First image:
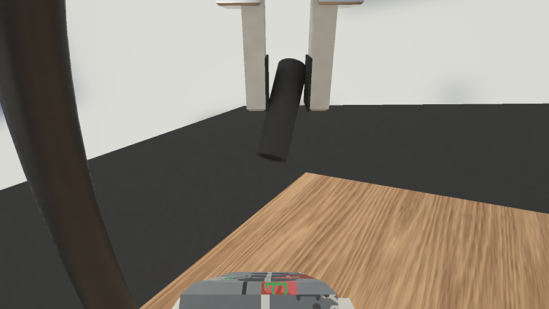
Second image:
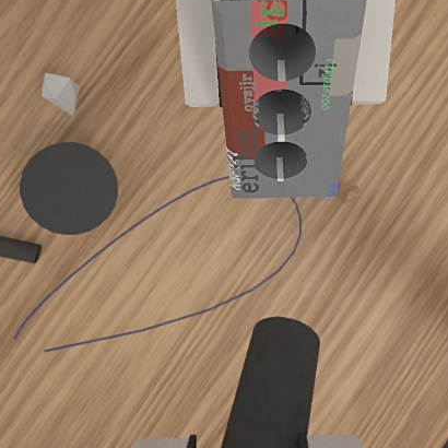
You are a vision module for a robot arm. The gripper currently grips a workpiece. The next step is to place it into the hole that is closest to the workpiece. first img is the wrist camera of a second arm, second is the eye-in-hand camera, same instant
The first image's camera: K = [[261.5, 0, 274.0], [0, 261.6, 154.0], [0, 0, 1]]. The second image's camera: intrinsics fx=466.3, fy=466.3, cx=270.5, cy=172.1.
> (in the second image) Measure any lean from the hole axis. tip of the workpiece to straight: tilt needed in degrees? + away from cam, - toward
-10.6°
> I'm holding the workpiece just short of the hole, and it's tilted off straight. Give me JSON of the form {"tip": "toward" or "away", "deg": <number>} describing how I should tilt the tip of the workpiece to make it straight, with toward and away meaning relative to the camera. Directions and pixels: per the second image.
{"tip": "toward", "deg": 10.6}
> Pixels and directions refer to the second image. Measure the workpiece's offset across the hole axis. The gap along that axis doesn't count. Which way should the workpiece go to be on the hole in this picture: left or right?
right
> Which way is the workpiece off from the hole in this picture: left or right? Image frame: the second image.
left
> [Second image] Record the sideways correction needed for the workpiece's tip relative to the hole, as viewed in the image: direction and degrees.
Left, 12.4°
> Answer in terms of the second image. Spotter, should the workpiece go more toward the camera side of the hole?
Yes
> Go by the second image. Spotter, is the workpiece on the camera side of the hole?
No
